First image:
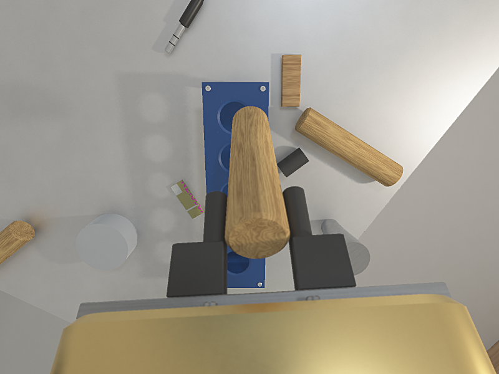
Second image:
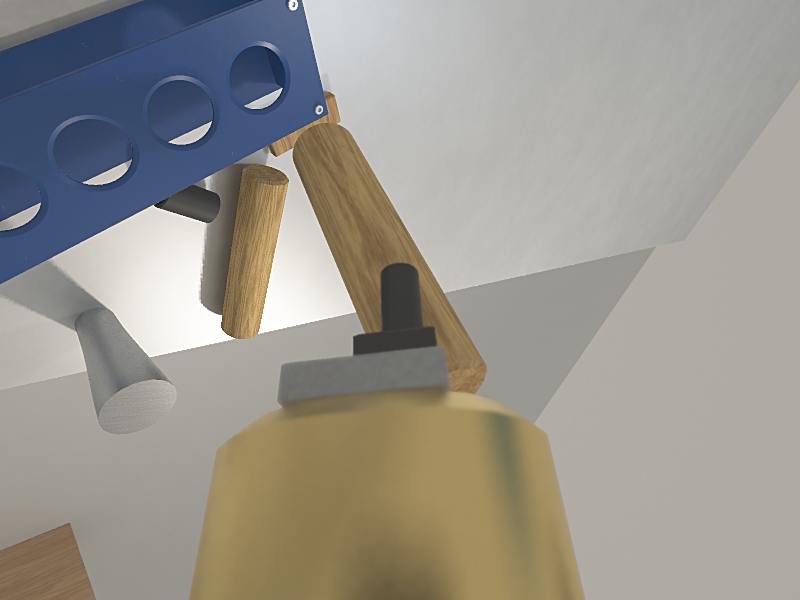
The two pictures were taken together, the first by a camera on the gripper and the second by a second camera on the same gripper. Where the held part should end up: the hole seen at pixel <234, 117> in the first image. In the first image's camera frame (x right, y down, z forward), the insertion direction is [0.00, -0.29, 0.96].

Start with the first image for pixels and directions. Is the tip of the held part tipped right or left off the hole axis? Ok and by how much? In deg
1° left

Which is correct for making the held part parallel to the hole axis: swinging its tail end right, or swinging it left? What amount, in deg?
1° left

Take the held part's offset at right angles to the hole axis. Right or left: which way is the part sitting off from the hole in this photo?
right

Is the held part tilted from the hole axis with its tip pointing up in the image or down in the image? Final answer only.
up

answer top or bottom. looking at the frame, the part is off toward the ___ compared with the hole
bottom

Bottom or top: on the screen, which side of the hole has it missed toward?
bottom
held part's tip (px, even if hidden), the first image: [250, 122]
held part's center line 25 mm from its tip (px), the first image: [251, 137]
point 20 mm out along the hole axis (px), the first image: [233, 118]
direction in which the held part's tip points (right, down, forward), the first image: [-0.02, -0.58, 0.81]
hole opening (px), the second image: [259, 79]
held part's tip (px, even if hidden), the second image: [323, 150]
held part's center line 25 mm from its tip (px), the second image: [341, 186]
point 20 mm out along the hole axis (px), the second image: [282, 95]
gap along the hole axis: 47.8 mm
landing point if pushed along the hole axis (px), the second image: [267, 109]
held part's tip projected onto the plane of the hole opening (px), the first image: [250, 118]

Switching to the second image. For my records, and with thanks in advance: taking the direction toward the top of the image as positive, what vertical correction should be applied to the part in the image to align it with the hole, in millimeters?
+9.2 mm

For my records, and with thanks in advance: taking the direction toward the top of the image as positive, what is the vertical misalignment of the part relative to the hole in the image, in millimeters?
-9.2 mm

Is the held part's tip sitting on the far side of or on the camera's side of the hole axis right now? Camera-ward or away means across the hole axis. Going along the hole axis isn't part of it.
far side

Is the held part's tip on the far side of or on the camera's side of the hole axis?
far side
